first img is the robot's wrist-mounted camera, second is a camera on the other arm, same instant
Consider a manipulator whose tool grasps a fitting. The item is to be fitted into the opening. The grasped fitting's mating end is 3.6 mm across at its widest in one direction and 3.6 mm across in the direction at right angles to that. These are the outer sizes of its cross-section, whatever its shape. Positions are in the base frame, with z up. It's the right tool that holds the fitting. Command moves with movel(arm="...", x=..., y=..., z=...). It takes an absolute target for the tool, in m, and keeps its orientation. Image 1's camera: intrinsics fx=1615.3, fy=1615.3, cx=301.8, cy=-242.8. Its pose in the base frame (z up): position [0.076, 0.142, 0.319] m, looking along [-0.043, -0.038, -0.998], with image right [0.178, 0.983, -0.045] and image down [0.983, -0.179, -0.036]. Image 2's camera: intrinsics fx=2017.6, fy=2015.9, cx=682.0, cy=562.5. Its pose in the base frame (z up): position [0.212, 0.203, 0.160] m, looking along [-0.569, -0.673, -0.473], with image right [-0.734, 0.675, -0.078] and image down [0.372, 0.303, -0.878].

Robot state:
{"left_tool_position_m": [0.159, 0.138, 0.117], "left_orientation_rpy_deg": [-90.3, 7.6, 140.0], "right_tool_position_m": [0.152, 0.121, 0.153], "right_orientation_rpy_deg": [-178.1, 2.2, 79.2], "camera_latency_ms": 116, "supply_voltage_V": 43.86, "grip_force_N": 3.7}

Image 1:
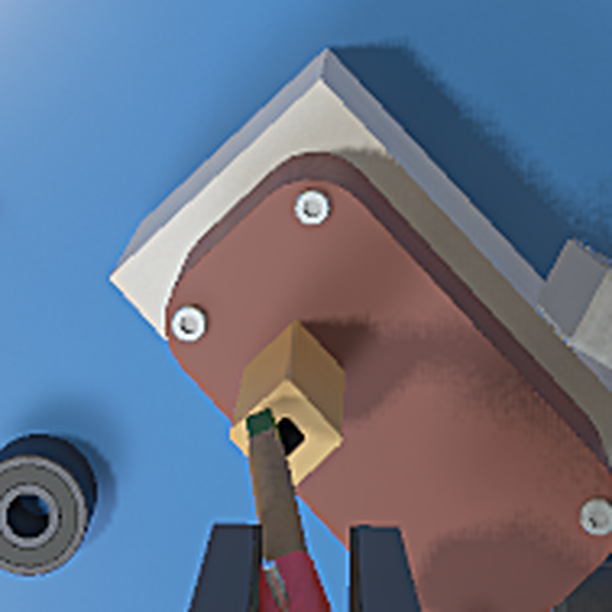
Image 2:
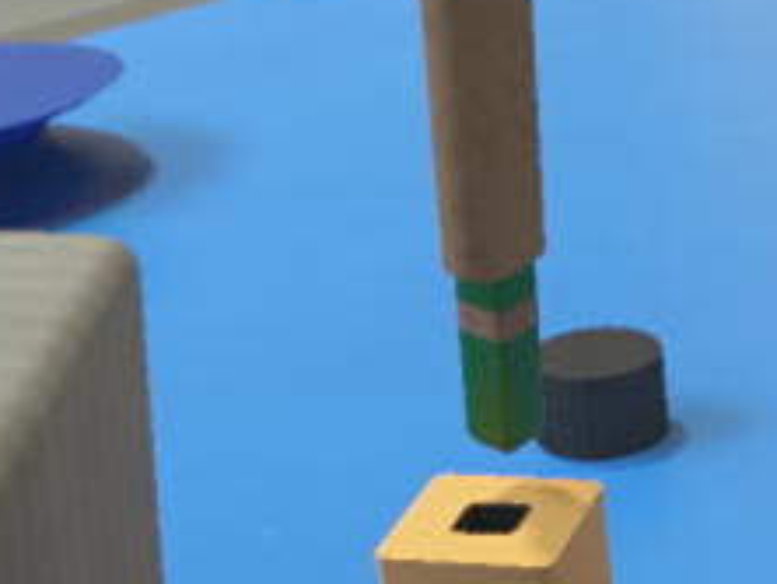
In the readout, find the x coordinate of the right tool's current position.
0.152
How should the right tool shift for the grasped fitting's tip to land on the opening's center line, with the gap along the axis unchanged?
movel(arm="right", x=0.155, y=0.123, z=0.153)
